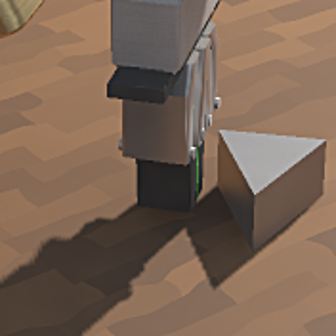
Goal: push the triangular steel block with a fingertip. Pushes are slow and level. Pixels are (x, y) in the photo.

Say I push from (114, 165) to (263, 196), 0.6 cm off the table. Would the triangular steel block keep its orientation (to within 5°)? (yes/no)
no
